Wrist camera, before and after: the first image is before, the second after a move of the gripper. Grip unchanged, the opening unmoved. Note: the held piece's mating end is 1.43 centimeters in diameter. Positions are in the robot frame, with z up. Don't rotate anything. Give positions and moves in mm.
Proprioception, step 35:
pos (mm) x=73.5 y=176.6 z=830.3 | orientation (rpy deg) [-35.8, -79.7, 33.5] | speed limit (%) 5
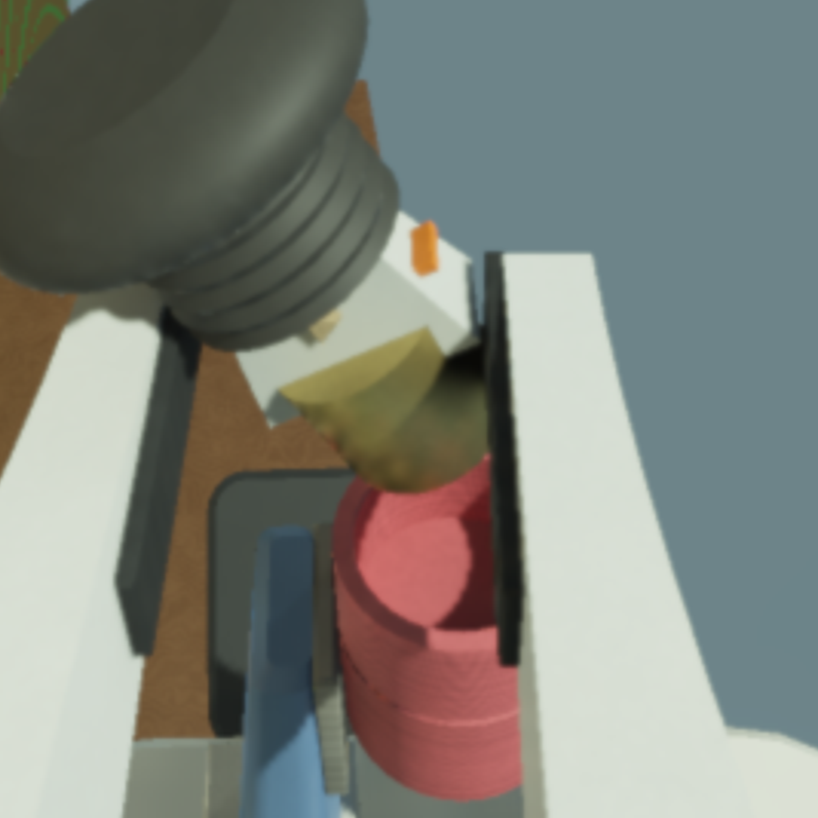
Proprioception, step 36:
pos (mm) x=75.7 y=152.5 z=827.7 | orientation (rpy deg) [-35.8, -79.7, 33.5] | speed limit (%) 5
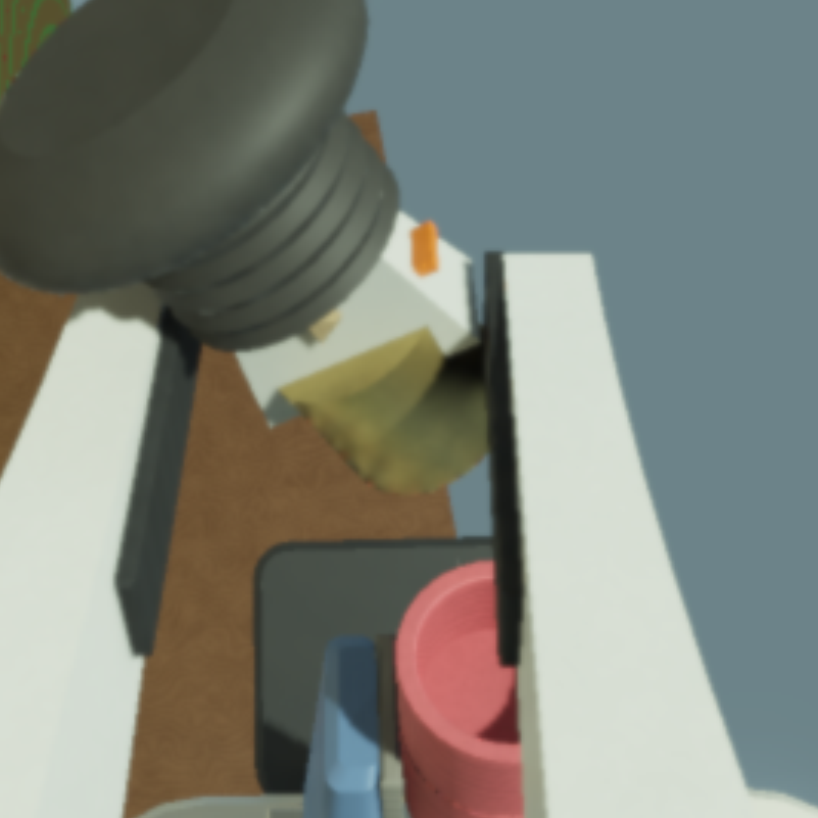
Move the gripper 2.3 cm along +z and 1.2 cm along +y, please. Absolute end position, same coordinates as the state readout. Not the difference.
x=75.7 y=164.5 z=850.7
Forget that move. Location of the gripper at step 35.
x=73.5 y=176.6 z=830.3
